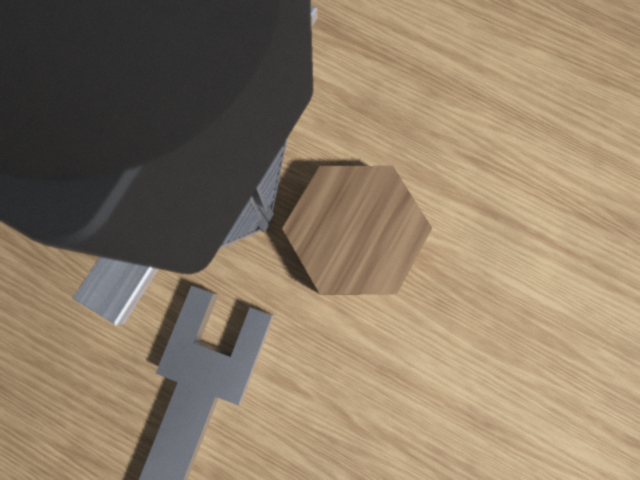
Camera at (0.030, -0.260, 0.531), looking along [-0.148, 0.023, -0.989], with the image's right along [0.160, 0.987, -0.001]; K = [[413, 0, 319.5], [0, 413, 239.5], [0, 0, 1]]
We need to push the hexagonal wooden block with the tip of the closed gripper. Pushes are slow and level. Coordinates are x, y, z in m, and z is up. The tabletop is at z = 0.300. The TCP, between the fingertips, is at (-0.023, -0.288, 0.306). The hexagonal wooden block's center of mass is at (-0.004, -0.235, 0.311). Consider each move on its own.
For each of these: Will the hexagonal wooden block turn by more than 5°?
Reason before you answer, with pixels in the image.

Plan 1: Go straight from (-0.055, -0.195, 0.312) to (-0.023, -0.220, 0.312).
Center of mass: (355, 231)
Path: (409, 132) to (376, 193)
The line of the push goes through the center of mass.
That leaves almost no lever to turn it.
Answer: No

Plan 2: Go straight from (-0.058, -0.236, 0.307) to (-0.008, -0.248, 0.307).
Center of mass: (355, 231)
Path: (336, 141) to (330, 229)
Looking along the push, its line passes 0.014 m right of the center of mass.
Pushing on the right turns it counterclockwise.
Answer: Yes

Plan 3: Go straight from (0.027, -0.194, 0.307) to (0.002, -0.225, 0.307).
Center of mass: (355, 231)
Path: (438, 276) to (373, 240)
Looking along the push, its line passes 0.001 m right of the center of mass.
That leaves almost no lever to turn it.
Answer: No

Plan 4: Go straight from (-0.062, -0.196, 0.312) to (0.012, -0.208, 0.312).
Center of mass: (355, 231)
Path: (406, 120) to (411, 253)
Looking along the push, its line passes 0.029 m left of the center of mass.
Pushing on the left turns it clockwise.
Answer: Yes

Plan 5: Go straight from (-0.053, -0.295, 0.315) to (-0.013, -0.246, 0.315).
Center of mass: (355, 231)
Path: (231, 161) to (332, 217)
The line of the push goes through the center of mass.
That leaves almost no lever to turn it.
Answer: No

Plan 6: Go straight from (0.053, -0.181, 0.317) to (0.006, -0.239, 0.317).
Center of mass: (355, 231)
Path: (480, 323) to (350, 250)
Looking along the push, its line passes 0.011 m left of the center of mass.
Pushing on the left turns it clockwise.
Answer: Yes
